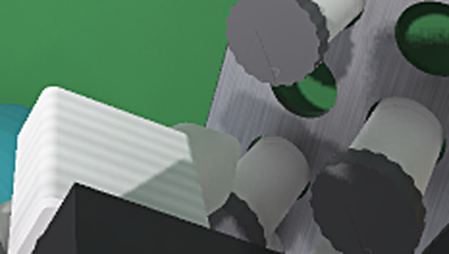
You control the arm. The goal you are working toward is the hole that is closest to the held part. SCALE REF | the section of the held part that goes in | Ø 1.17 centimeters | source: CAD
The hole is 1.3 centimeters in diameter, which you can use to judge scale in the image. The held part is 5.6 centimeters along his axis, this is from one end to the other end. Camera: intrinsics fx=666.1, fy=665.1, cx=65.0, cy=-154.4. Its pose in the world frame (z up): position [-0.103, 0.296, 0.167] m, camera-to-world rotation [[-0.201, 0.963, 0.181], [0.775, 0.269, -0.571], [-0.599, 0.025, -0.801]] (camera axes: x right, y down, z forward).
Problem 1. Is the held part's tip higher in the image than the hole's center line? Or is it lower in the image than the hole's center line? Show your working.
Tip at [231, 145], hole at [302, 84]
Gap along the axis ≈ 35.4 mm
Pushed straight in, it lands at [304, 75]
Its miss has a component of 9.2 px toward the top of the picture
Scale that way ≈ 5.07 px/mm
Offset = 9.2 / 5.07 = 1.8 mm
=> Higher
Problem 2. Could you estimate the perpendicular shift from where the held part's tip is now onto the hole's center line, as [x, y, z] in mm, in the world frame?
[1.9, 0.1, 0.0]
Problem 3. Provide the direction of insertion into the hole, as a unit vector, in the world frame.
[0.00, 0.00, -1.00]
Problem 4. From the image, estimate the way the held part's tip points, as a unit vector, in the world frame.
[0.05, 0.12, -0.99]
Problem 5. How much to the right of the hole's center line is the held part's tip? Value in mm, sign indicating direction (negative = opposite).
0.4
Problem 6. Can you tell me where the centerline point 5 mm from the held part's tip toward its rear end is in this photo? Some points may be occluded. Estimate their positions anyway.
[214, 155]
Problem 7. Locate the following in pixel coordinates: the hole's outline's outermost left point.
[269, 76]
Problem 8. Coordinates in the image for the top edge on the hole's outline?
[302, 51]
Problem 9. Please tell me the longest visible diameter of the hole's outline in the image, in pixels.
75 px
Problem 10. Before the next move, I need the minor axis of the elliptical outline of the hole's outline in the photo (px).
60 px
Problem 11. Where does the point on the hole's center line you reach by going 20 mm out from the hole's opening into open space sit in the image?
[265, 120]
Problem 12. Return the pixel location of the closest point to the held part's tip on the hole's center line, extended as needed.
[229, 156]
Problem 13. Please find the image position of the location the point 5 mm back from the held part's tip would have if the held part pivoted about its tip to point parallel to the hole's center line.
[218, 158]
